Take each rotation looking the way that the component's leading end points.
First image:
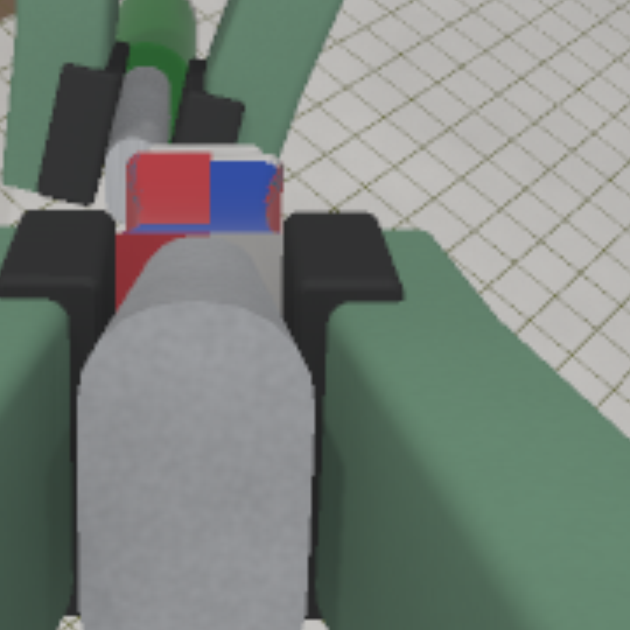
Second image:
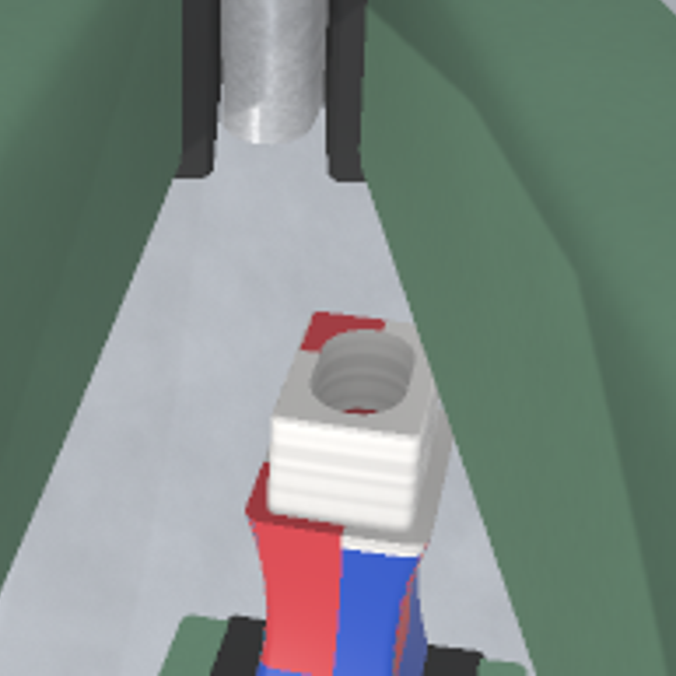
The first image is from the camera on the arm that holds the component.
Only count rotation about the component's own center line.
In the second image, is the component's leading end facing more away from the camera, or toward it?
Toward
